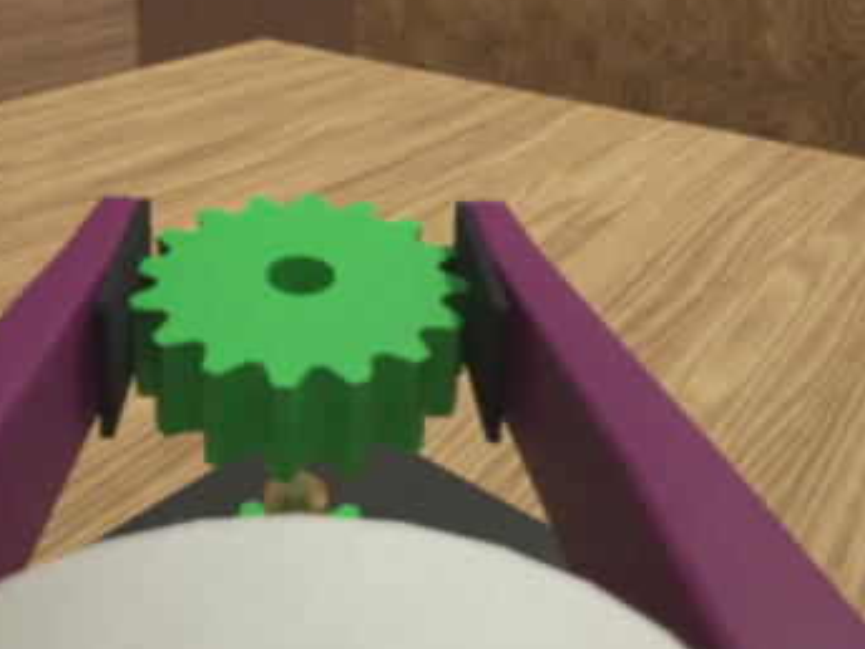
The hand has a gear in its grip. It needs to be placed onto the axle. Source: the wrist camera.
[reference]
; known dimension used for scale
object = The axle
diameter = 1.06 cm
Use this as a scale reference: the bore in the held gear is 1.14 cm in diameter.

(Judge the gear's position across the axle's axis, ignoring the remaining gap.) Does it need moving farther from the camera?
No.

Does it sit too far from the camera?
Yes.

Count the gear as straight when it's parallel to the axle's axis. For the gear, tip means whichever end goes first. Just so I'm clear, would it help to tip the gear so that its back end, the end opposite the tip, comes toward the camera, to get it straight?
No

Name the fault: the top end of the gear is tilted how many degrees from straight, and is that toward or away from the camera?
6.9 degrees toward the camera

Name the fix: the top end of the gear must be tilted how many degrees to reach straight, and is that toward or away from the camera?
6.9 degrees away from the camera
